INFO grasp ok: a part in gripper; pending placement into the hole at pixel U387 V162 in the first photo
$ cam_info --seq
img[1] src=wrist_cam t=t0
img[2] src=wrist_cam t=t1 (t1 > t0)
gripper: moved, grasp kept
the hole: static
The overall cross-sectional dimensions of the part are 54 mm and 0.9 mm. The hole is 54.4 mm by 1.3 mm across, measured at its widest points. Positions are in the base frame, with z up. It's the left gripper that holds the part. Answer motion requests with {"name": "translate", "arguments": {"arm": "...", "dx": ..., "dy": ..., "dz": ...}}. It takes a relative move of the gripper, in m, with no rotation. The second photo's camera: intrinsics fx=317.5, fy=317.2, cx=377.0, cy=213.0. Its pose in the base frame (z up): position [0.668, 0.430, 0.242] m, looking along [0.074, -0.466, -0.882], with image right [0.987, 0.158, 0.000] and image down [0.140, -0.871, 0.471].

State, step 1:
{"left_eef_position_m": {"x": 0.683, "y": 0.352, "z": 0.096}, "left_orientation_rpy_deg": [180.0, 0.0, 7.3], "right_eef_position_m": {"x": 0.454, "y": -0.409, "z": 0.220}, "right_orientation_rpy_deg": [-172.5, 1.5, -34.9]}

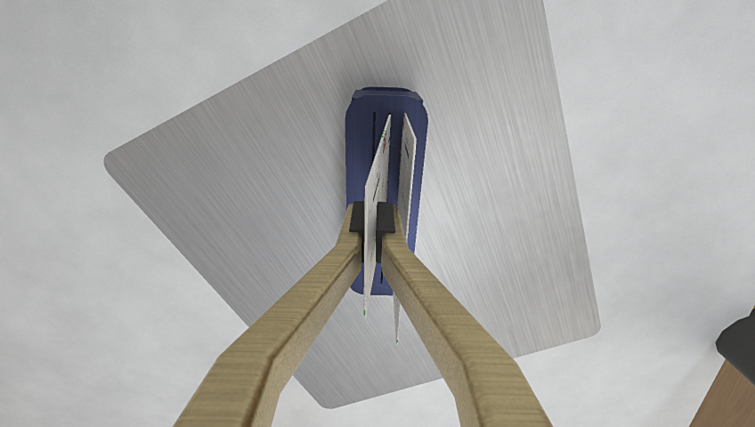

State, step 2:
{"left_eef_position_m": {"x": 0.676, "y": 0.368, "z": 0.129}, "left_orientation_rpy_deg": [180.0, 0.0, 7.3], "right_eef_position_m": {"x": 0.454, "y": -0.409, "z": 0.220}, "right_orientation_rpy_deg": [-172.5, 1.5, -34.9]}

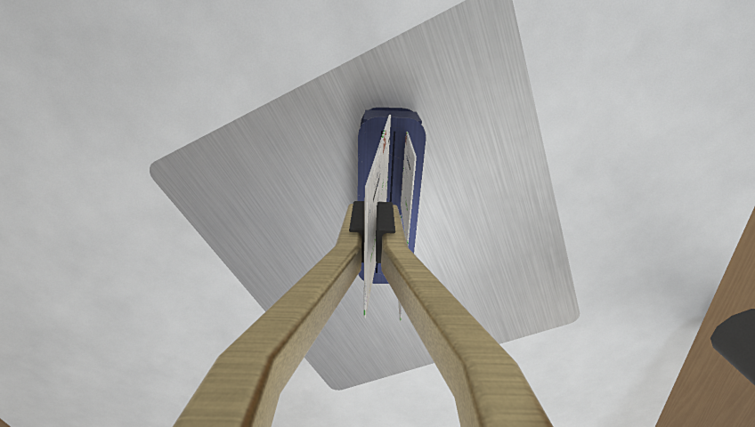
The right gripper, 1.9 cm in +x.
{"name": "translate", "arguments": {"arm": "right", "dx": 0.019, "dy": 0.000, "dz": 0.000}}
